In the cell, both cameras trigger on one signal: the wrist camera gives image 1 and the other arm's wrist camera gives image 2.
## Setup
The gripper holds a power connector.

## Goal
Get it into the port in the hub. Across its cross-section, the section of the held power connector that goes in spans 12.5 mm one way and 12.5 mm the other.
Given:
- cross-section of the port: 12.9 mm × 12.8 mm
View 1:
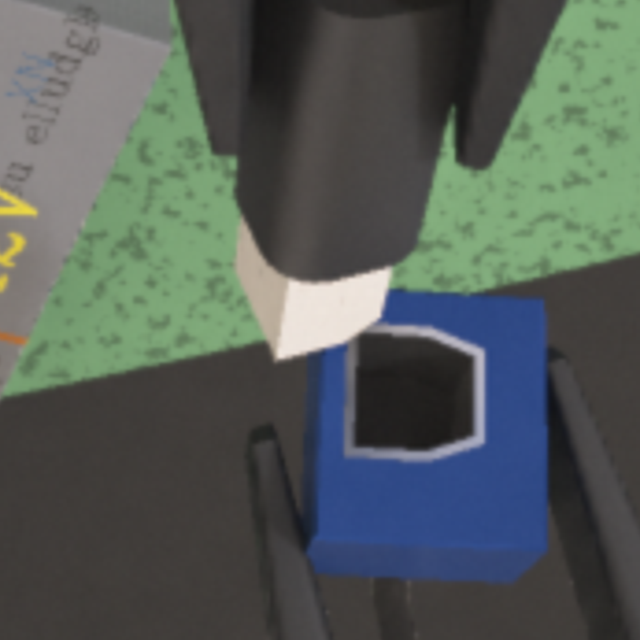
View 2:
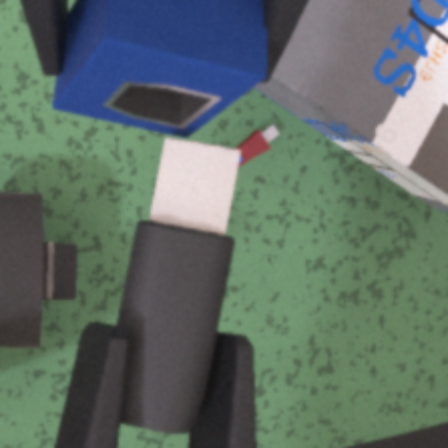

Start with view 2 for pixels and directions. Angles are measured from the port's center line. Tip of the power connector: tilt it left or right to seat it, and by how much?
Left by 7°
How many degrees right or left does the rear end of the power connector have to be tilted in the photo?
7° right.
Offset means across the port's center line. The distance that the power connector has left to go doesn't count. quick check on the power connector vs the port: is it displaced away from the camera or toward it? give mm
away from the camera, 12.5 mm
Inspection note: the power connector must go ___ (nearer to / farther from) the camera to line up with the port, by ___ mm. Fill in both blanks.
Nearer to, 12.5 mm
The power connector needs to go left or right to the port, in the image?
Left
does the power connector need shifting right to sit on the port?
no
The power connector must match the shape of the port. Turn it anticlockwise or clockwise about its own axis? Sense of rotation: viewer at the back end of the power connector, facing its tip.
clockwise
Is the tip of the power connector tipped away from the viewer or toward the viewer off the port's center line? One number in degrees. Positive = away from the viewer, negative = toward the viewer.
-15
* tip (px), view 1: (309, 301)
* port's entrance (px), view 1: (415, 392)
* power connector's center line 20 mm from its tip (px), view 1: (332, 174)
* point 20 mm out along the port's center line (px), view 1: (448, 327)
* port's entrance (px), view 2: (158, 104)
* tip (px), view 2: (202, 146)
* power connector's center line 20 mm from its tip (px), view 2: (180, 262)
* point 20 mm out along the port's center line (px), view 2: (147, 227)
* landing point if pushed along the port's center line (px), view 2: (203, 136)
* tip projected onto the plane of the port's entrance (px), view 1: (308, 307)
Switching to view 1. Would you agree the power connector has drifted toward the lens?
No
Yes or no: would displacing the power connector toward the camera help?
Yes
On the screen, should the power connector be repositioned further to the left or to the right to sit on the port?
It should be repositioned further to the right.
